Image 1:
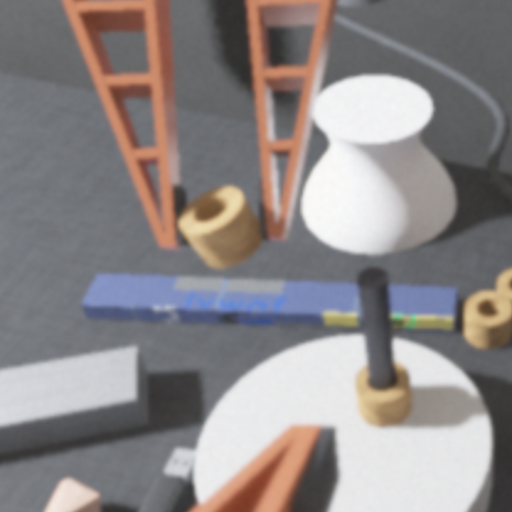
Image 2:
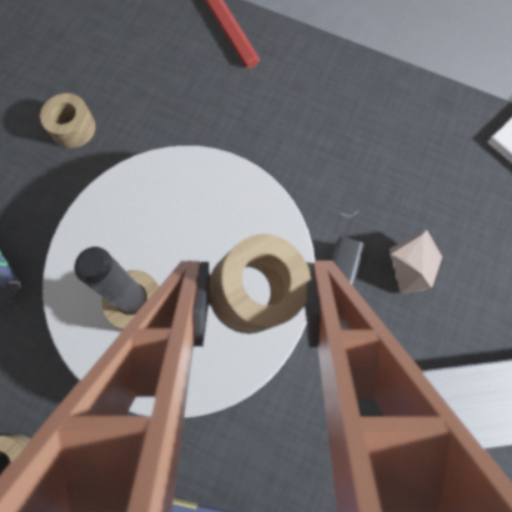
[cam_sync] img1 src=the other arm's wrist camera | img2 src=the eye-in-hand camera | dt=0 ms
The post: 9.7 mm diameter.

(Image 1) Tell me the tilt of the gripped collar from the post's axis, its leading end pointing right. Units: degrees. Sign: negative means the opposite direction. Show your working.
Leading end at [234, 244]
10 mm back along its center line: [219, 221]
If it were straight, that would be at [229, 219]
The difference has a component of 10.4 px left
At about 3.6 px/mm, that's 10.4 / 3.6 = 2.9 mm
Its back end leans asin(2.9 / 10) = 17° that way, so its leading end points right
So: +17

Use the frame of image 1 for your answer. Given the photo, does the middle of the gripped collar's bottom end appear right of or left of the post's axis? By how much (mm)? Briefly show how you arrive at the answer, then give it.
Leading end at [234, 244], post at [372, 274]
Gap along the axis ≈ 9.3 mm
Pushed straight on, it lands at [239, 266]
Its miss has a component of 129.5 px left
Scale that way ≈ 3.36 px/mm
Offset = 129.5 / 3.36 = 38.5 mm
So: 38.5 mm left

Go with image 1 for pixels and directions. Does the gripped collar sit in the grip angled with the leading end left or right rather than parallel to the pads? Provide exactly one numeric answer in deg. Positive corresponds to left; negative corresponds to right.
-17

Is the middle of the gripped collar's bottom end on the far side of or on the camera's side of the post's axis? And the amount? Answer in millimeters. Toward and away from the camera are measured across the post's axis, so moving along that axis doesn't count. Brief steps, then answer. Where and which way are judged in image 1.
Image 1: leading end at [234, 244], post at [372, 274]
Image 2: leading end at [247, 290], post at [91, 263]
Let g be the gap along the axis, d the offset away from image 1's camera, and s the offset to the right in image 1
s ≈ -38.6 mm
In image 1 it looks 12.9 mm out along the axis: 0.72 g + 0.69 d + 0.06 s = 12.9
In image 2 it looks -30.9 mm out along the axis: 0.34 g - 0.66 d + 0.67 s = -30.9
Solving: g = 9.3 mm, d = 12.4 mm
So: 12.4 mm to the far side

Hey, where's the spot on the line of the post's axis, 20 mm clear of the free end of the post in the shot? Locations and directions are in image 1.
[367, 225]

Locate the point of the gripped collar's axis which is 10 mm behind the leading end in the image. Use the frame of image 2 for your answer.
[260, 283]

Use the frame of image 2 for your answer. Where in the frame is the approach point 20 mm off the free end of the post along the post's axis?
[68, 242]

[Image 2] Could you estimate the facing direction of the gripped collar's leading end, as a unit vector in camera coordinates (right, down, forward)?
[-0.31, 0.39, 0.87]

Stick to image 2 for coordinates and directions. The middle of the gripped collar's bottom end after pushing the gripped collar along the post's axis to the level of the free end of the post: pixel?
[248, 297]
